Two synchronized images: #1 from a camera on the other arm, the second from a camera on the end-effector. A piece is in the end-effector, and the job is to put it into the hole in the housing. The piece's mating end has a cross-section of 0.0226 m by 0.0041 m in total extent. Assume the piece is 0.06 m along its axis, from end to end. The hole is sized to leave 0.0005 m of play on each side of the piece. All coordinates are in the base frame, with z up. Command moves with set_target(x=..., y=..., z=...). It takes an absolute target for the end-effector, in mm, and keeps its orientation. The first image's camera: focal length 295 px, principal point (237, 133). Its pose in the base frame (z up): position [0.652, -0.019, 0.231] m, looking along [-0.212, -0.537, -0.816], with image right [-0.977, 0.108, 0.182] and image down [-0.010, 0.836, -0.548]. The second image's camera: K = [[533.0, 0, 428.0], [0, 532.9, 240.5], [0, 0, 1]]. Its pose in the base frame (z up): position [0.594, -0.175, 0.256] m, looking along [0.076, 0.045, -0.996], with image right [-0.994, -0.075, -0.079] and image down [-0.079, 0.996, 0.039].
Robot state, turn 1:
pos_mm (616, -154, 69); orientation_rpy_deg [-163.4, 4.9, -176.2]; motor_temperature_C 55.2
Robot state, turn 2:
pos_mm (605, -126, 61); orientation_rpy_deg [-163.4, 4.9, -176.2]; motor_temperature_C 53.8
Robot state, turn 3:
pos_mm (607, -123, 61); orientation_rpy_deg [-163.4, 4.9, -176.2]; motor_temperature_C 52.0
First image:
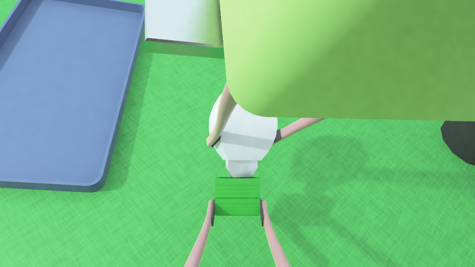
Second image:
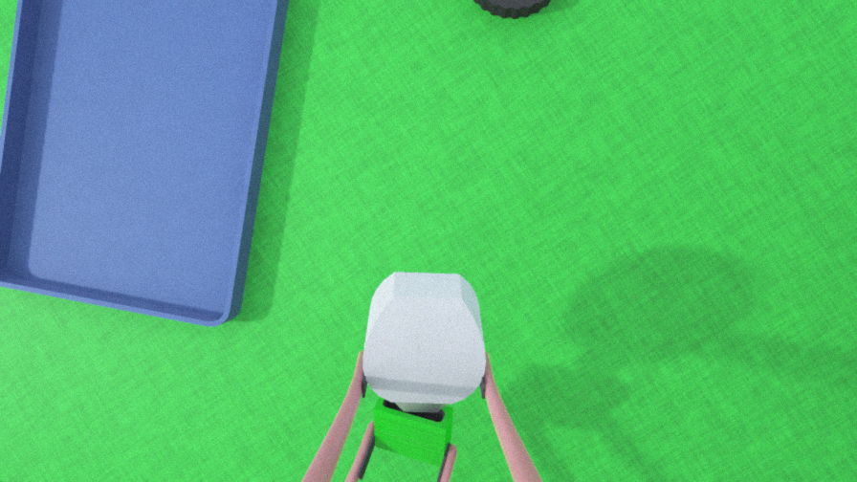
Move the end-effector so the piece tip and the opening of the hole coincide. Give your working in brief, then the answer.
Now at (607, -123, 61)
Move by (3, 0, -1)
x: 607 + 3 = 610
y: -123 + 0 = -123
z: 61 - 1 = 60
Answer: set_target(x=610, y=-123, z=60)
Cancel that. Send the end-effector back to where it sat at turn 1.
set_target(x=616, y=-154, z=69)
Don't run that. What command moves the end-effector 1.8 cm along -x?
set_target(x=589, y=-123, z=61)
